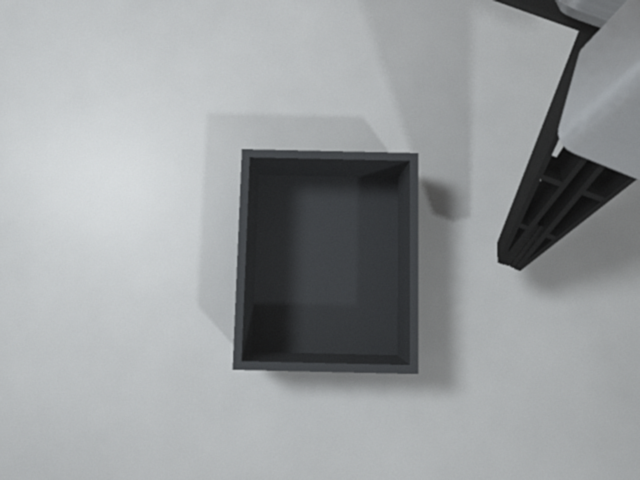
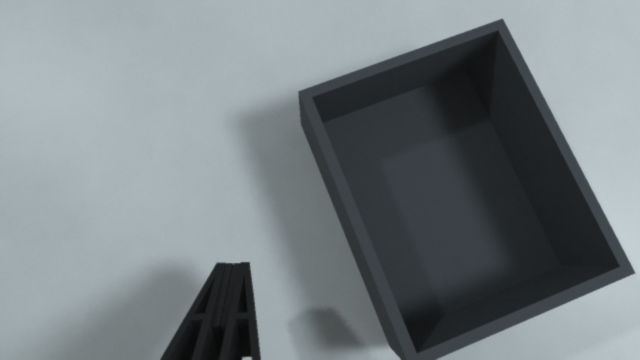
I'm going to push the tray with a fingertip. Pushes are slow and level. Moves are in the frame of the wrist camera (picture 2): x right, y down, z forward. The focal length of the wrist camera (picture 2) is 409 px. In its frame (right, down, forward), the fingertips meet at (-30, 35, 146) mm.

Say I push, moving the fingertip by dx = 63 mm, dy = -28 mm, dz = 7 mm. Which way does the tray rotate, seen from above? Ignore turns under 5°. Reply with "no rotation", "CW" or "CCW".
no rotation
